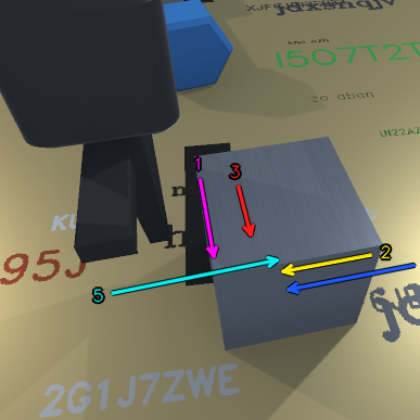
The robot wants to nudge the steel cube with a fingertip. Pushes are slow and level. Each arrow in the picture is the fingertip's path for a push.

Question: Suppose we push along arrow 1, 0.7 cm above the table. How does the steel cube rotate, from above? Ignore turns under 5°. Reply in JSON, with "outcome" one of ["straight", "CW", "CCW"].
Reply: {"outcome": "CCW"}
